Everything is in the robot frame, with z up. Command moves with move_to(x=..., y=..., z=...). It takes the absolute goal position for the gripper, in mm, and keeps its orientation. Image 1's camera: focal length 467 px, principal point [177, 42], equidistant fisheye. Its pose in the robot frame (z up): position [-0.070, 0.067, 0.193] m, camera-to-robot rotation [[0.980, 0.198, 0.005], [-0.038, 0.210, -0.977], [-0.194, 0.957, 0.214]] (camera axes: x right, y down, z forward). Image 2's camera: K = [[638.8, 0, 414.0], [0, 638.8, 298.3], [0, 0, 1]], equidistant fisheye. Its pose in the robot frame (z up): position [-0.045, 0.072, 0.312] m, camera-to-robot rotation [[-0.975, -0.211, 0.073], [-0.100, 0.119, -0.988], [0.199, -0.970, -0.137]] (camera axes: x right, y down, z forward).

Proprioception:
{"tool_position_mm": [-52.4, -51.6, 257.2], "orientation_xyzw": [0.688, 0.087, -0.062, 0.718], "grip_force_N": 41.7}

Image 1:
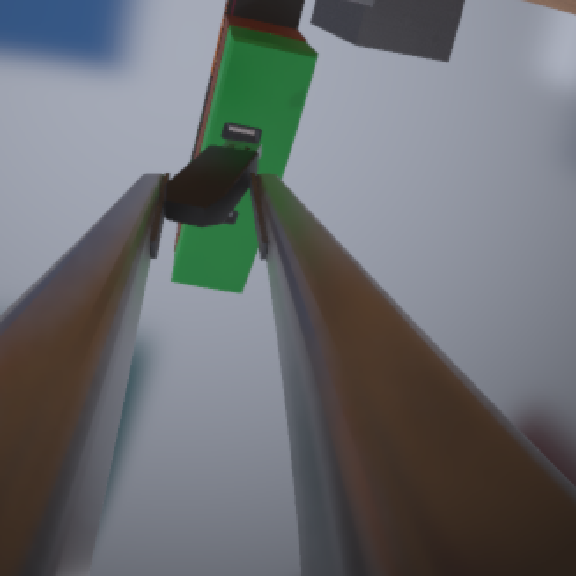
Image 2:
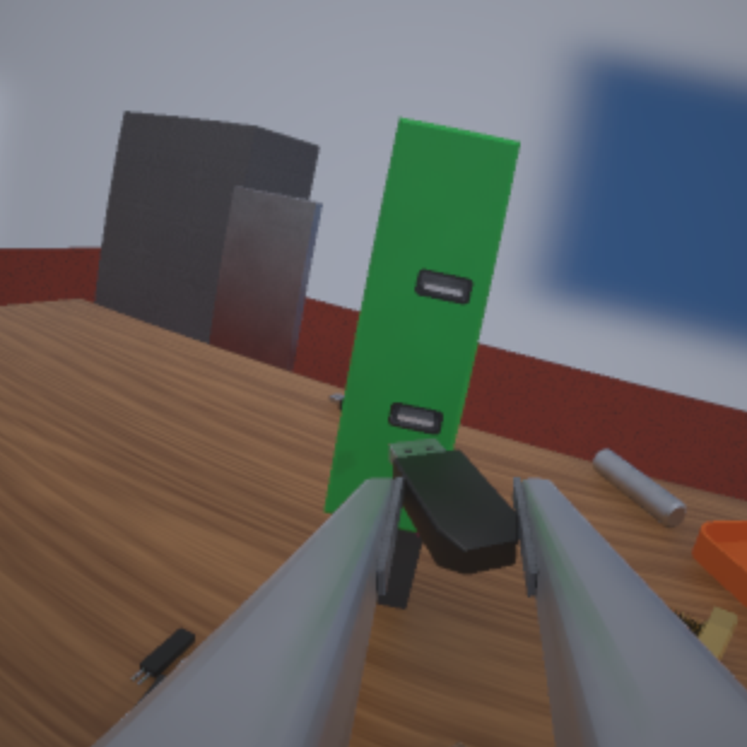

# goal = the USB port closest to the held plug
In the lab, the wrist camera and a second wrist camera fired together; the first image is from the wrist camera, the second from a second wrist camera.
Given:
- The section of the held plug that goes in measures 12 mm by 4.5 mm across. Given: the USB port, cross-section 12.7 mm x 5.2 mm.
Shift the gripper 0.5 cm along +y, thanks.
move_to(x=-52.4, y=-46.6, z=257.2)
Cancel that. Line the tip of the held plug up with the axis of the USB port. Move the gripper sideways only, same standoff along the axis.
move_to(x=-51.8, y=-51.6, z=259.3)
